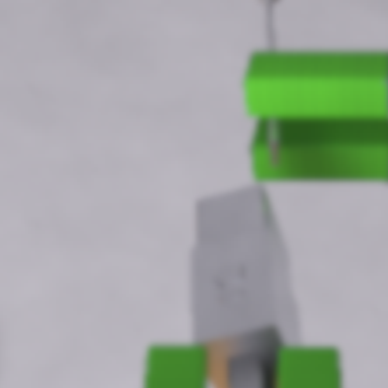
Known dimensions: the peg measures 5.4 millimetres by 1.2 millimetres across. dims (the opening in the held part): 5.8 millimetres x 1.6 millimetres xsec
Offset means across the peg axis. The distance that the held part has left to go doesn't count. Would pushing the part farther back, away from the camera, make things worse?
No
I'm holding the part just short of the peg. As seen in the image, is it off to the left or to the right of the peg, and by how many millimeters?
To the left, 5 mm
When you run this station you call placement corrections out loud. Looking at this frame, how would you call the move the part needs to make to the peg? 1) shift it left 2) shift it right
2
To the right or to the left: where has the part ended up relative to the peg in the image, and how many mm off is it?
To the left, 5 mm
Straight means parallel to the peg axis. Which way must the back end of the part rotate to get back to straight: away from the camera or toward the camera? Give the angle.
Toward the camera, 2°
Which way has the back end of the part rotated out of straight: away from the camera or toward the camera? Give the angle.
Away from the camera, 2°
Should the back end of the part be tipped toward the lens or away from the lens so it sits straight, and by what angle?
Toward the lens, 2°
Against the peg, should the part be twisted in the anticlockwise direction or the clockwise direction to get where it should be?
clockwise
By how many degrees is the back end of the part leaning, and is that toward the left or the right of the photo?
2°, toward the right.
